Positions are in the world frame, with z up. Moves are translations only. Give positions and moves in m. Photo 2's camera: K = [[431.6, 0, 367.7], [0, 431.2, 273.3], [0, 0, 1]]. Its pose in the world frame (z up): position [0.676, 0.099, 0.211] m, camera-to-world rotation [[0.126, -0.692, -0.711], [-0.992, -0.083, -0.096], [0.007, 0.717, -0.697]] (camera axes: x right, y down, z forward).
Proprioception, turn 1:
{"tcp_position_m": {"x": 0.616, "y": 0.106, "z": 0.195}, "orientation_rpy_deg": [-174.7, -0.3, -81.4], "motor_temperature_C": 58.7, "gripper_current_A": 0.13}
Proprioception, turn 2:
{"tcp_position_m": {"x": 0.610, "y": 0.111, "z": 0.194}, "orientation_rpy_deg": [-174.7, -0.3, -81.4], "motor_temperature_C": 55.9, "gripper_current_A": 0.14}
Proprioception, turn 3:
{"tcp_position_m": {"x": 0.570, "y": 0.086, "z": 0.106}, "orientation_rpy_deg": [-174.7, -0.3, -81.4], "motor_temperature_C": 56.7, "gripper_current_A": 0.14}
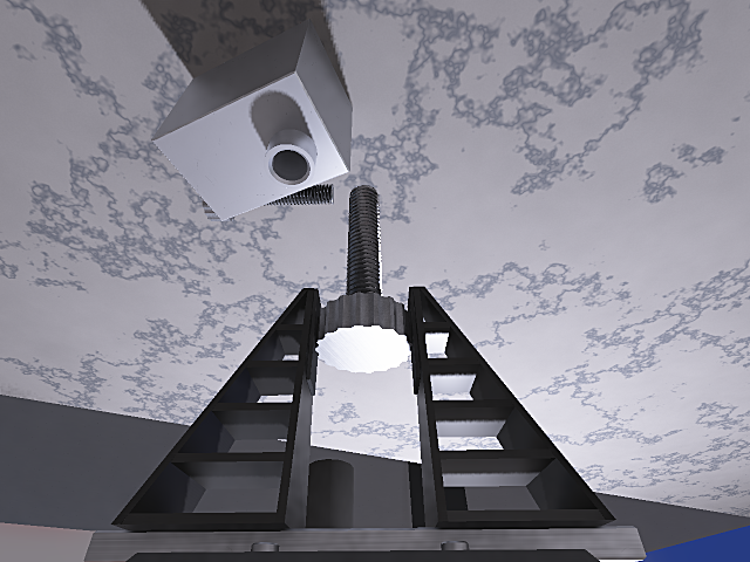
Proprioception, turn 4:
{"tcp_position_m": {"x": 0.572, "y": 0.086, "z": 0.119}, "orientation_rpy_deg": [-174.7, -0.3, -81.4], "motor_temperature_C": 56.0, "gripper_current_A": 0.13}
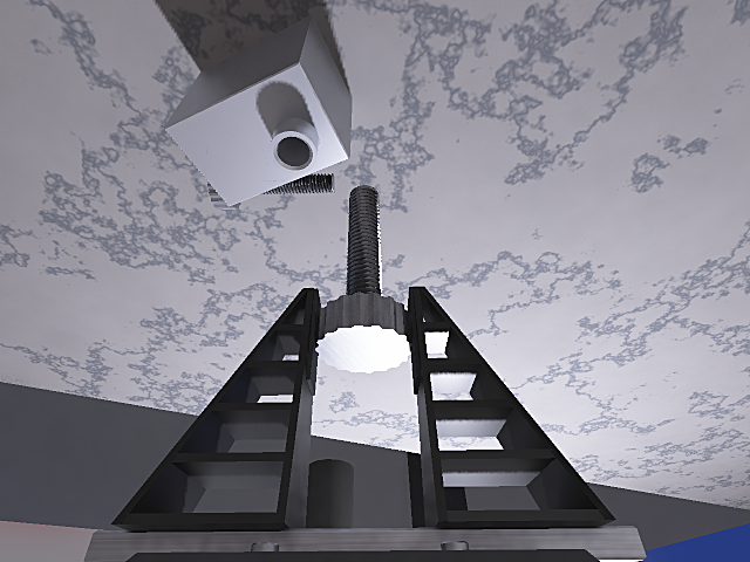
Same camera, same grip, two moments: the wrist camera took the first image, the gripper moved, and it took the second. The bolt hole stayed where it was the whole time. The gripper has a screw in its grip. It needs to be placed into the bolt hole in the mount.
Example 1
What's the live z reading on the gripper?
0.119 m

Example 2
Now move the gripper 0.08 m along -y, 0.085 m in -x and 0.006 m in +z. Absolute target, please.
{"x": 0.487, "y": 0.006, "z": 0.125}
